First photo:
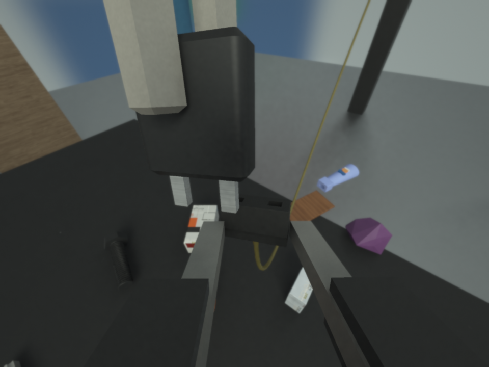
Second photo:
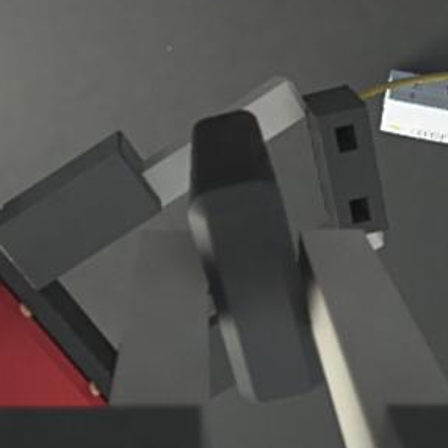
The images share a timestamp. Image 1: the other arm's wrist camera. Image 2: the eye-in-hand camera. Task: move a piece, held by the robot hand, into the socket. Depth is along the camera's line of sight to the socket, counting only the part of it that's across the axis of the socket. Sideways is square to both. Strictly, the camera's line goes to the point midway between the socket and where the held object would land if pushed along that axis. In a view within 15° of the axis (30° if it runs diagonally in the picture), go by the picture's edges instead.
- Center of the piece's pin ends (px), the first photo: (206, 207)
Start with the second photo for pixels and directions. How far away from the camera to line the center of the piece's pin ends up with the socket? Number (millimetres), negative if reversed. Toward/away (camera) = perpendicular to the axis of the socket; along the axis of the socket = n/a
+19.1
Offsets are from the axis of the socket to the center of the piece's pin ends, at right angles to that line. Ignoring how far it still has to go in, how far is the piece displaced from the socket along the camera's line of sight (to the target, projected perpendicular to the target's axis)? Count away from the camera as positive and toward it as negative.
-19.1 mm
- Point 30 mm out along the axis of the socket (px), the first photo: (255, 149)
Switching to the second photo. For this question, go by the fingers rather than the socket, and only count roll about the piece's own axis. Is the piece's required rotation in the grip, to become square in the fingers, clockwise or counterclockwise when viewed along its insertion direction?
Clockwise
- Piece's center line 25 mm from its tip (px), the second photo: (245, 212)
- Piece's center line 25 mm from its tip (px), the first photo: (199, 150)
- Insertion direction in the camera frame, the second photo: [0.00, -0.29, 0.96]
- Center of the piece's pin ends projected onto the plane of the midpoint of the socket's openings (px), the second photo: (235, 153)
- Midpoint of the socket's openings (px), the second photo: (353, 175)
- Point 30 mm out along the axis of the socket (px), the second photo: (385, 226)
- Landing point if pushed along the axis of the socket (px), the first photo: (209, 228)
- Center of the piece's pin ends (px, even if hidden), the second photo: (238, 168)
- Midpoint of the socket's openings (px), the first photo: (255, 201)
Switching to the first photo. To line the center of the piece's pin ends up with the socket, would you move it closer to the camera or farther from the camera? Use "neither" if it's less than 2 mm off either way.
Farther
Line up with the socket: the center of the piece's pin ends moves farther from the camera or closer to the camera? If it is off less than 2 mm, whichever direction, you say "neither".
Farther
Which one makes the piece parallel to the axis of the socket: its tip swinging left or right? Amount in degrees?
0°
